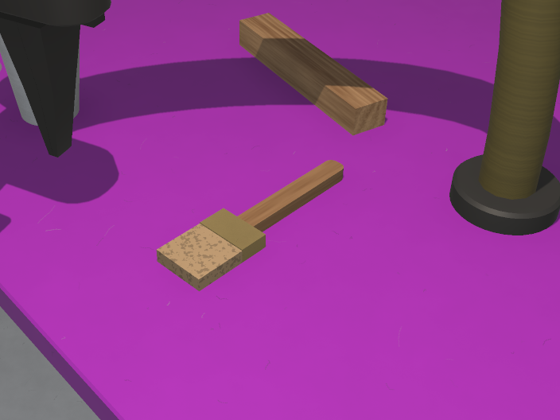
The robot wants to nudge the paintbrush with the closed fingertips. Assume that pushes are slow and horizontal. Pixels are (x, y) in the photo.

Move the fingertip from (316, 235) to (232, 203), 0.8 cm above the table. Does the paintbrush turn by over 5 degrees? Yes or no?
Yes
